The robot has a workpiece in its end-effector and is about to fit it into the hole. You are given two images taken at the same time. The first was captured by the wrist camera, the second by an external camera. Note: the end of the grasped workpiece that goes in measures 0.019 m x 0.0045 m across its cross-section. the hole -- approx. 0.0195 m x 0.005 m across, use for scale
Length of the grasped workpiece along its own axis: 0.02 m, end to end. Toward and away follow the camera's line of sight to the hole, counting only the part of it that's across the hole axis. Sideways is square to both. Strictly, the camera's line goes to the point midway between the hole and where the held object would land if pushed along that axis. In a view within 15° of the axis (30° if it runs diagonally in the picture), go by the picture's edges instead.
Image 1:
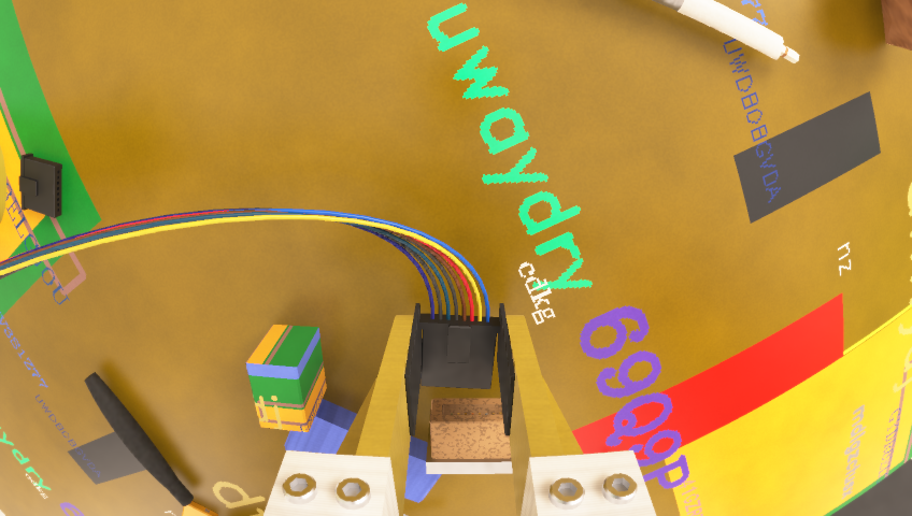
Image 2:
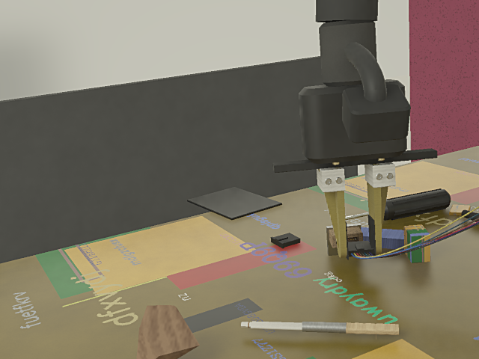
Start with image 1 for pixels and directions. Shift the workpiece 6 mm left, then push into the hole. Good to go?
No. That move goes the wrong way. Tilt the workpiece's back end 3.3° left, pivoting on its leading end. Shift the workpiece 6 mm right. Then push it straight in.
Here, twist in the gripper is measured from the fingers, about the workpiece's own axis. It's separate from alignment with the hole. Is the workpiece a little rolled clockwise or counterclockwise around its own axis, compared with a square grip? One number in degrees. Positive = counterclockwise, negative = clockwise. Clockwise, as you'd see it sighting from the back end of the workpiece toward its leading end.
0.0
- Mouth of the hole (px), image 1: (476, 409)
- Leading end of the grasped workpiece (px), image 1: (455, 383)
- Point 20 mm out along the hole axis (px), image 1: (477, 350)
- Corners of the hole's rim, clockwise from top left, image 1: (442, 404), (509, 403), (511, 414), (441, 414)
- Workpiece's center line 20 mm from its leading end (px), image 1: (460, 319)
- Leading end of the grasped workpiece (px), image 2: (356, 243)
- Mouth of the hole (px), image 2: (347, 240)
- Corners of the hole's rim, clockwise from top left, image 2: (335, 238), (359, 236), (359, 242), (336, 244)
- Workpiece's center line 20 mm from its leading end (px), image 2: (360, 253)
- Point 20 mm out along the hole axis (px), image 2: (352, 249)
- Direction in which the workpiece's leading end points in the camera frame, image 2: [0.03, -0.26, 0.96]
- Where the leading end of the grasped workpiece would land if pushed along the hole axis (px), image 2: (354, 239)
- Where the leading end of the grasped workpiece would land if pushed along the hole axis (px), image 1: (456, 409)
